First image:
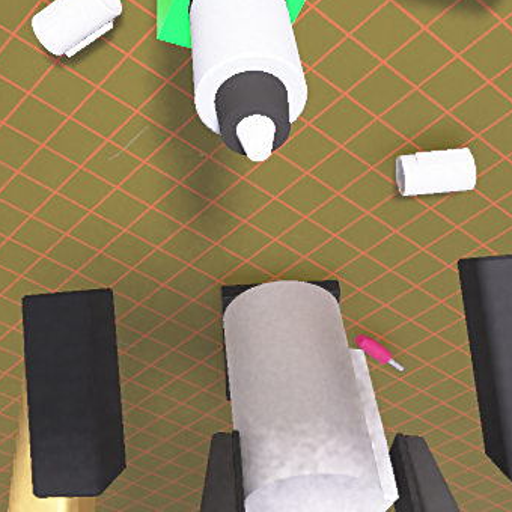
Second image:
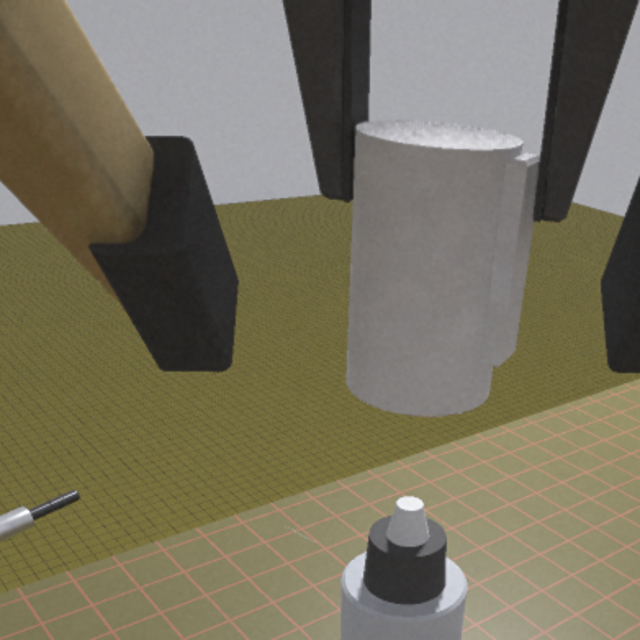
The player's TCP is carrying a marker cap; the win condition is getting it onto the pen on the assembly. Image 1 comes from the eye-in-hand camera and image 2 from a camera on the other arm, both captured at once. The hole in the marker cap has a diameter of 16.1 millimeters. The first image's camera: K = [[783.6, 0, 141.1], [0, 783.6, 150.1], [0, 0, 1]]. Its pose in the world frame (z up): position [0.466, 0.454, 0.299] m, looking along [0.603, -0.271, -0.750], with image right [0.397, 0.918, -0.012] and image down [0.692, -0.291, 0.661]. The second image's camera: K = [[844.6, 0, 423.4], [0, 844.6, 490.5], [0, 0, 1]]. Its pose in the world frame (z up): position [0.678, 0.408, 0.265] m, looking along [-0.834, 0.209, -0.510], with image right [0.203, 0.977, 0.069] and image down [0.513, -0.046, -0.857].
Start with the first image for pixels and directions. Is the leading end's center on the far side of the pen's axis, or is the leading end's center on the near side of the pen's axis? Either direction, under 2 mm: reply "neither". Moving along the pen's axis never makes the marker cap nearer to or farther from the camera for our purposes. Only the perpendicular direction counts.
Far side

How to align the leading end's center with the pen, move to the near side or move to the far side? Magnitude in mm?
Near side, 13 mm

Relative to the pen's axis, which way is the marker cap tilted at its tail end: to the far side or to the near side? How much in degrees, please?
Far side, 0.2°

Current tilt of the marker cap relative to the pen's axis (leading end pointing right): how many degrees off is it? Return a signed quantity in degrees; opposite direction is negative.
-0.8
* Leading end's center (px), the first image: (281, 316)
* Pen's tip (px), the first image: (258, 152)
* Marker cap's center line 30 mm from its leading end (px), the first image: (310, 492)
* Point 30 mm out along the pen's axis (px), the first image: (278, 280)
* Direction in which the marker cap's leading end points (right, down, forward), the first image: [0.00, -0.66, 0.75]
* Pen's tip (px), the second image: (410, 503)
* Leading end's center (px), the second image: (418, 385)
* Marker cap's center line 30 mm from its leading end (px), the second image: (438, 152)
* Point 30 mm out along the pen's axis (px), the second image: (422, 330)
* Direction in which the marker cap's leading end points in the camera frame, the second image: [-0.08, 0.85, 0.51]
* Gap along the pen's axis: 27 mm
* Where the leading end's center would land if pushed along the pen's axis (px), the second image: (406, 548)
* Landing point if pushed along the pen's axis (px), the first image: (264, 202)
